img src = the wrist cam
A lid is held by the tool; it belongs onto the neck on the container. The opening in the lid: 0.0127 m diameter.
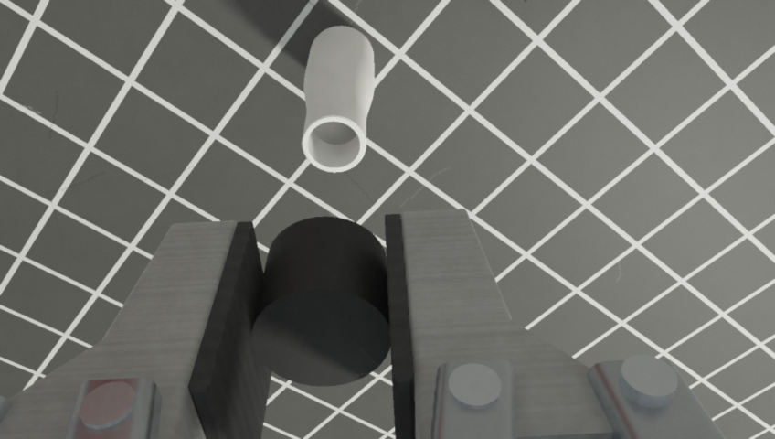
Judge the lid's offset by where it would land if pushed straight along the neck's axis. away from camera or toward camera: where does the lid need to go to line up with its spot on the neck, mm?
toward camera, 1.9 mm
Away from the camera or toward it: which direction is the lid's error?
Away from the camera.
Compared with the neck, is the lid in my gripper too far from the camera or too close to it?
It's too far from the camera.
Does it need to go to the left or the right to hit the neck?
left
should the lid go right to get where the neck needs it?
no
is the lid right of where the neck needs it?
yes
